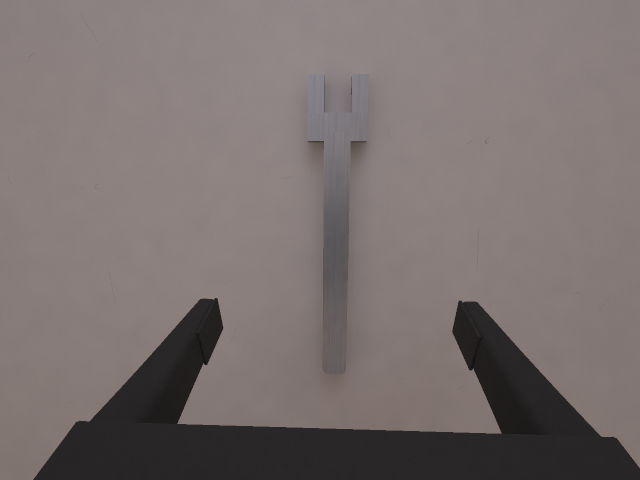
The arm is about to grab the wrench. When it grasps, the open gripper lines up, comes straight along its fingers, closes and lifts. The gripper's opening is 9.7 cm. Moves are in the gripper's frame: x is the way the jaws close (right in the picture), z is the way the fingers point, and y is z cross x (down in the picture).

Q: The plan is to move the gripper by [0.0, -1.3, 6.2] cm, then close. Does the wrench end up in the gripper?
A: Yes

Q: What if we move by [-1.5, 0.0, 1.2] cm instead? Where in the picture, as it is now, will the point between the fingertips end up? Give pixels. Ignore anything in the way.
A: [302, 296]

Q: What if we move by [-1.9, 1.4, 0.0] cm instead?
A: [292, 339]

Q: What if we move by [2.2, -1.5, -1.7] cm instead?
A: [400, 313]

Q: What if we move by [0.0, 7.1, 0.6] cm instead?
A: [335, 412]

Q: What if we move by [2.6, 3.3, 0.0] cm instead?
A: [391, 371]

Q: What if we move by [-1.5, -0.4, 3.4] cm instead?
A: [305, 263]

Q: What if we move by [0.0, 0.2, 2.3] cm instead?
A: [335, 286]

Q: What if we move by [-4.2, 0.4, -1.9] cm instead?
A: [222, 353]
